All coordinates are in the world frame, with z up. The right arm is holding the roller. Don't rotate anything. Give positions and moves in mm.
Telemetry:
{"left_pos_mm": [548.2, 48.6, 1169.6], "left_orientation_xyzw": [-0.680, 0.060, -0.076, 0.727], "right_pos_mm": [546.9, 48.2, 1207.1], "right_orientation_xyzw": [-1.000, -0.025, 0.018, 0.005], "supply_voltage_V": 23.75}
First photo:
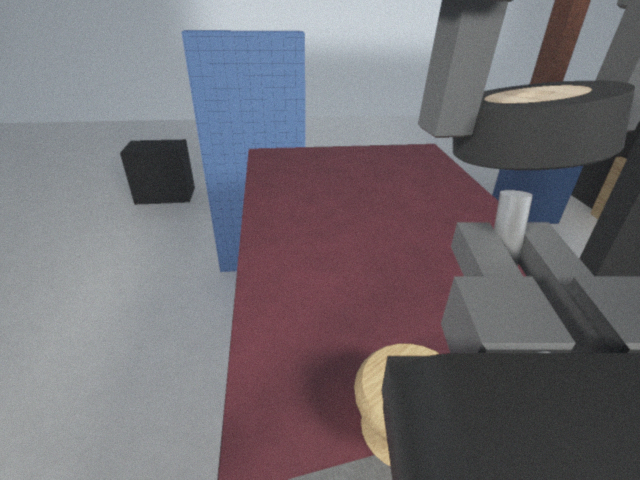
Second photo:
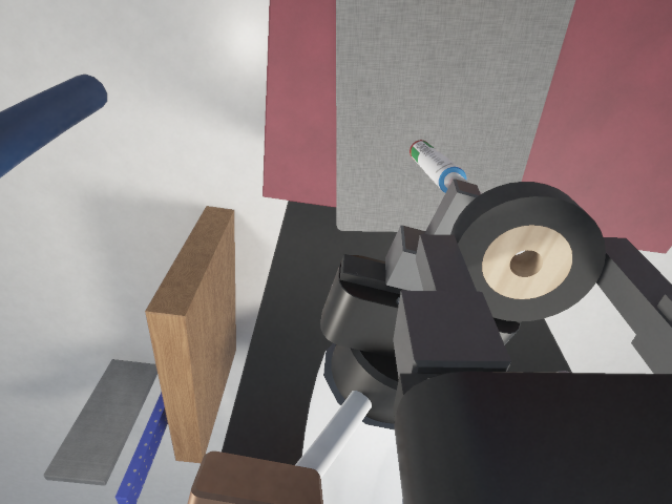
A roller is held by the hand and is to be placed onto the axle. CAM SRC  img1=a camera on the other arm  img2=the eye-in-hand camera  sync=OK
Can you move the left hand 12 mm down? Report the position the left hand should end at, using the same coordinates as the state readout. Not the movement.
[548.2, 48.6, 1157.6]
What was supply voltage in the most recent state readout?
23.75 V
